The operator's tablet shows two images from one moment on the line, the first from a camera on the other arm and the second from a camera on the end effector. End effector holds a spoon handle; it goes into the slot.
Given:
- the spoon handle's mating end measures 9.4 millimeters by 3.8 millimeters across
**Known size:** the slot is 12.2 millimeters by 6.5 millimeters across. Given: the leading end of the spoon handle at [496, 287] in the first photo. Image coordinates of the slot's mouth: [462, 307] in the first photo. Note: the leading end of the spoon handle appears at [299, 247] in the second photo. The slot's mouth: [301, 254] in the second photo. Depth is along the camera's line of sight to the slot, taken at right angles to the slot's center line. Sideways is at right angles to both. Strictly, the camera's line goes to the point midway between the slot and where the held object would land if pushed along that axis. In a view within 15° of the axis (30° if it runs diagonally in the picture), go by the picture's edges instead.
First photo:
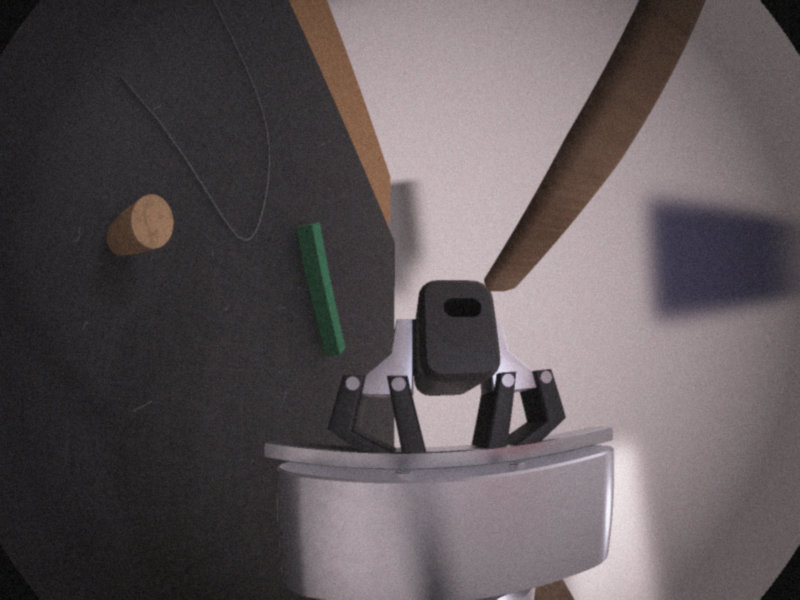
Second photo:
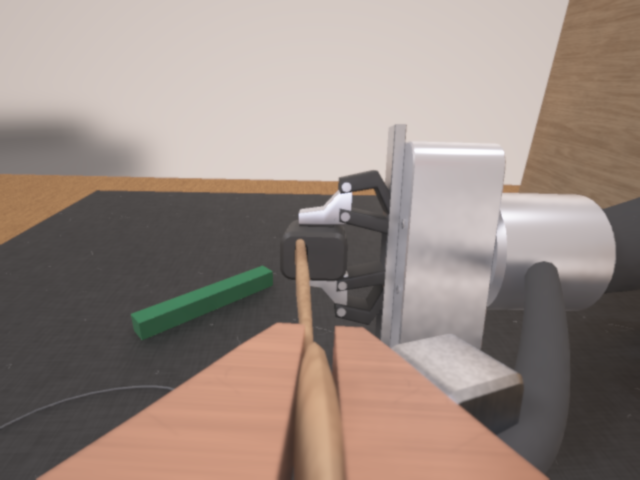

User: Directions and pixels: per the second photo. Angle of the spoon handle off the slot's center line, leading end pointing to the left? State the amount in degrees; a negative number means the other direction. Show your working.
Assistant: Leading end at [299, 247]
50 mm back along its center line: [302, 285]
If it were straight, that would be at [287, 284]
The difference has a component of 15.1 px to the right
At about 3.19 px/mm, that's 15.1 / 3.19 = 4.7 mm
Its rear end leans asin(4.7 / 50) = 5° that way, so its leading end points to the left
=> 5

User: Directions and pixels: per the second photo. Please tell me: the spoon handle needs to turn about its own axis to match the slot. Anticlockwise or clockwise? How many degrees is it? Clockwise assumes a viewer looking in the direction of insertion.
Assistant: 1° anticlockwise

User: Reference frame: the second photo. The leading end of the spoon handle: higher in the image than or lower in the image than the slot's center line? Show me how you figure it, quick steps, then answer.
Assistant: Leading end at [299, 247], slot at [301, 254]
Gap along the axis ≈ 13.7 mm
Pushed straight in, it lands at [302, 241]
Its miss has a component of 13.6 px toward the top of the picture
Scale that way ≈ 2.01 px/mm
Offset = 13.6 / 2.01 = 6.8 mm
=> higher

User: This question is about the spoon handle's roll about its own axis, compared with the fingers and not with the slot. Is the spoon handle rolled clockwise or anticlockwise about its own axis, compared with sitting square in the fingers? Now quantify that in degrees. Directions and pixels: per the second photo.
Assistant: 0°
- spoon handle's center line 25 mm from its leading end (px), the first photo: [532, 240]
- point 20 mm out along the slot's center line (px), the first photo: [478, 274]
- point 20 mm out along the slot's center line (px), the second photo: [297, 266]
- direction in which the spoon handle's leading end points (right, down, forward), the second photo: [-0.07, -0.22, 0.97]
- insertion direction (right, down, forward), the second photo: [0.02, -0.22, 0.98]
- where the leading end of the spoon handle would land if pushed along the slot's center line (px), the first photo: [483, 308]

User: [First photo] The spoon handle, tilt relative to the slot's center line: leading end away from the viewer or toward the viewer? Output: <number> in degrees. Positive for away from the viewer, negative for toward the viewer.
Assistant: 5

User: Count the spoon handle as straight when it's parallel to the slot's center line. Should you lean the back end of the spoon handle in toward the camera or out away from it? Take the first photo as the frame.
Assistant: away
